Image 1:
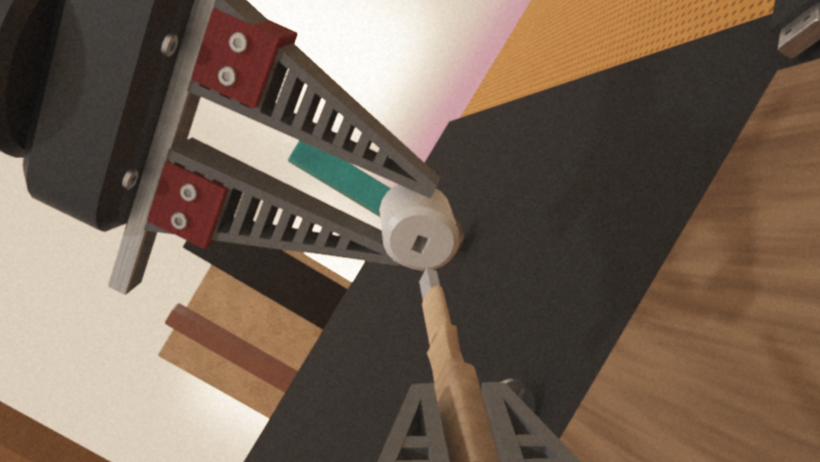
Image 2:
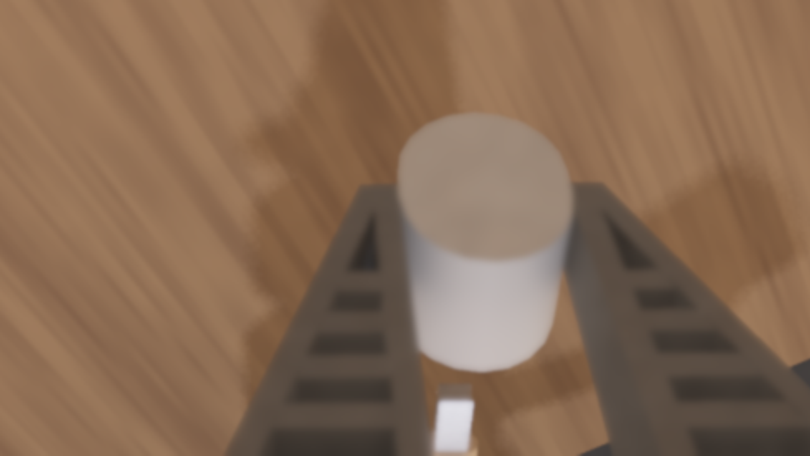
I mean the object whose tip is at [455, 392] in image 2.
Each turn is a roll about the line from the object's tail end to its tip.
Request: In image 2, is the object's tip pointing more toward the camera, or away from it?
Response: toward
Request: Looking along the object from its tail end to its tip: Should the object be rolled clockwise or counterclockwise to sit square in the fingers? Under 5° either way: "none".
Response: counterclockwise
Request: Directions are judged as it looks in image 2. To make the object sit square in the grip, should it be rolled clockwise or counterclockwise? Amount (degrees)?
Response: 23° clockwise
